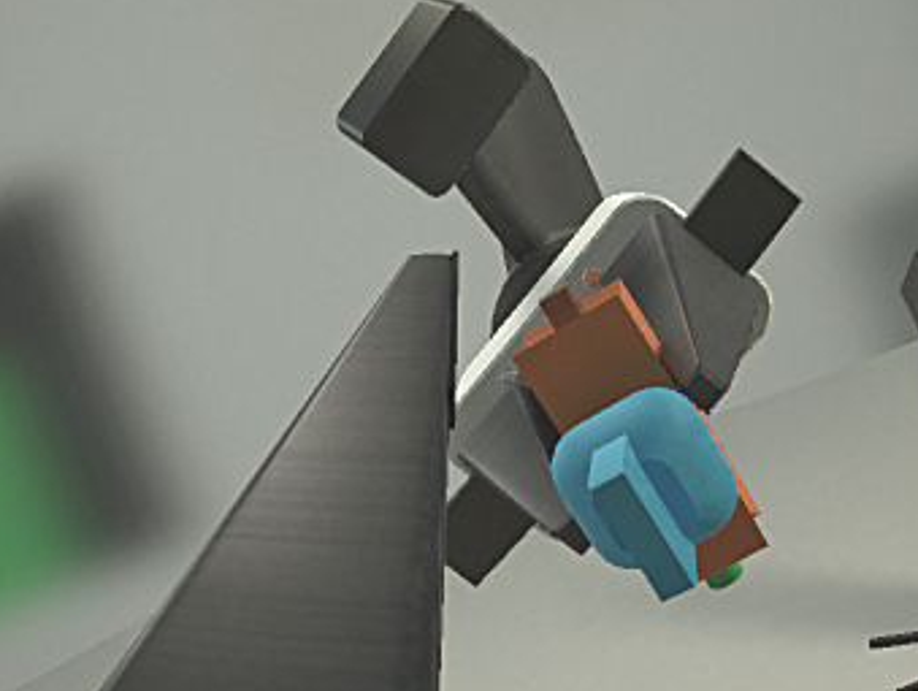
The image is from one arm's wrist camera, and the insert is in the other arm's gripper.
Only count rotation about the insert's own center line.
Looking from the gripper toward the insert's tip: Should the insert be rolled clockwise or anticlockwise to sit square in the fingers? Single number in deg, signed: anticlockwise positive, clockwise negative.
-18.6
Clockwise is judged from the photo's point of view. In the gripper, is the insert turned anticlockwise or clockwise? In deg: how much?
Clockwise, 18.6°
